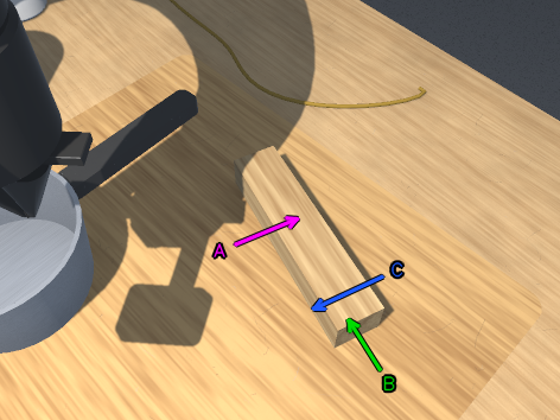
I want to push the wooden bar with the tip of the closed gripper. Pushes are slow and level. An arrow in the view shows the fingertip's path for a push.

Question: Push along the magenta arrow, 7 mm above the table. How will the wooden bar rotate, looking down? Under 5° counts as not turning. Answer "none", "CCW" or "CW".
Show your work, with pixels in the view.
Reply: The push goes from (235, 244) to (297, 218).
In the view, it goes mostly right.
The center of mass is at (301, 237). Projected to the push's height, it's at (300, 243).
The push's line passes above the center of mass.
Pushing right, above the center of mass, turns it clockwise.
Answer: CW
